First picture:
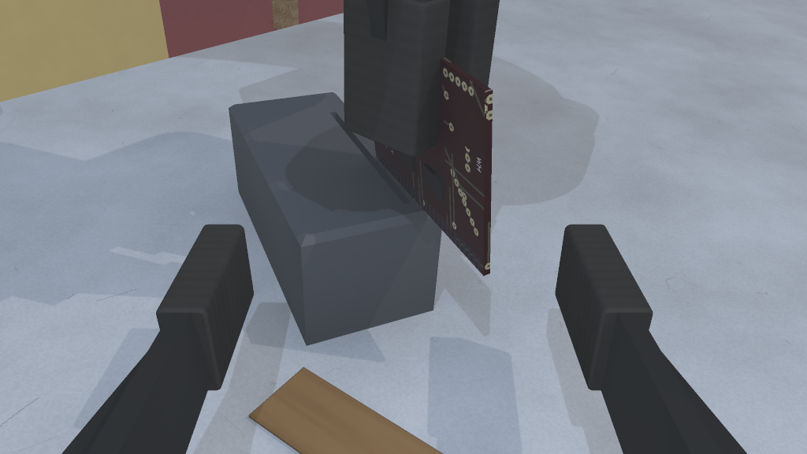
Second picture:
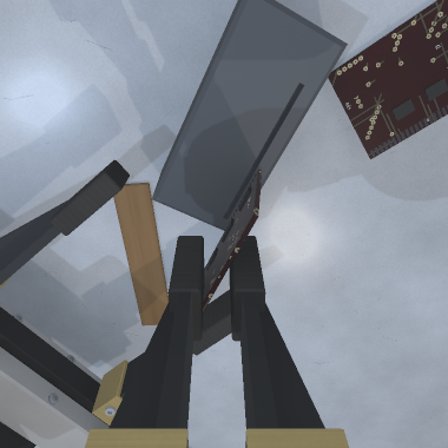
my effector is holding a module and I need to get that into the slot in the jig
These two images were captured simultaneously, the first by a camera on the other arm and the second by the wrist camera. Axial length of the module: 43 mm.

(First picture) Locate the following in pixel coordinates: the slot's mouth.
[365, 152]

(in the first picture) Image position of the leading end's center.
[425, 208]

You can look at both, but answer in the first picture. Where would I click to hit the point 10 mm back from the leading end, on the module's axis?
[423, 174]

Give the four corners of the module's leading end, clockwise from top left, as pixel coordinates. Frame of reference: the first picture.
[377, 159], [382, 157], [488, 271], [481, 274]

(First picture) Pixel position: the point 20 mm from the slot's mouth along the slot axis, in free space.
[366, 84]

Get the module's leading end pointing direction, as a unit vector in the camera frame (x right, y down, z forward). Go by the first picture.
[0.07, 0.78, 0.62]

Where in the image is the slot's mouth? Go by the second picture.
[260, 157]

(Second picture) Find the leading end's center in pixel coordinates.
[227, 229]

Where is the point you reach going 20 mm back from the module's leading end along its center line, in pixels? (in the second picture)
[221, 253]

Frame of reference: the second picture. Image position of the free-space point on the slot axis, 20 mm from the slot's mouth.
[266, 177]

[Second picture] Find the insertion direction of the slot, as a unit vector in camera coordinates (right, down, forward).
[0.00, -0.50, 0.86]

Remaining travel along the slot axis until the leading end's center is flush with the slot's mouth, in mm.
0 mm

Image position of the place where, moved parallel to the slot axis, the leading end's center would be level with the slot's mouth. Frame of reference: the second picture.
[227, 229]

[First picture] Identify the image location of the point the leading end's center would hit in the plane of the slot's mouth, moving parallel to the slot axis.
[425, 209]

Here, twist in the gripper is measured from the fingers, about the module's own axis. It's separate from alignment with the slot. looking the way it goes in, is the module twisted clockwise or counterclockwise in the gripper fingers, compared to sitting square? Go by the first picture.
clockwise

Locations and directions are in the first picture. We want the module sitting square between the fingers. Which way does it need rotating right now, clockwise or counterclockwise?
It needs rotating counterclockwise, by 25°.

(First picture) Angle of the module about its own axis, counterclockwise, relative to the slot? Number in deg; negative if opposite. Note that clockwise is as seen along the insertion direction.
2

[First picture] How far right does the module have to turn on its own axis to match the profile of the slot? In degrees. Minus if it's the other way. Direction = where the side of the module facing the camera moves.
-2

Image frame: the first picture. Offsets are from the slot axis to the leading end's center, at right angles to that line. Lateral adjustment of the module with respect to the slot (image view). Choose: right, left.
Left

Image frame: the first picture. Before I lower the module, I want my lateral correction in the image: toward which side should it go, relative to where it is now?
The left.

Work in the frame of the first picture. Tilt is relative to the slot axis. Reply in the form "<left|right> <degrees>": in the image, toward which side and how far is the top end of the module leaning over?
left 7

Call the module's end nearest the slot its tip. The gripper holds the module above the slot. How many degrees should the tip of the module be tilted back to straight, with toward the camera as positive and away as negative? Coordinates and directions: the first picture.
+3°

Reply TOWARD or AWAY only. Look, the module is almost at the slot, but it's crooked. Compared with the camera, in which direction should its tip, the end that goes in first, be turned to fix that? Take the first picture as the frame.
TOWARD

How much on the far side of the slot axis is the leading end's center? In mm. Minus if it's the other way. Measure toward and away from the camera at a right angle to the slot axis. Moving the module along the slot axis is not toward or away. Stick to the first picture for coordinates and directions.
-28
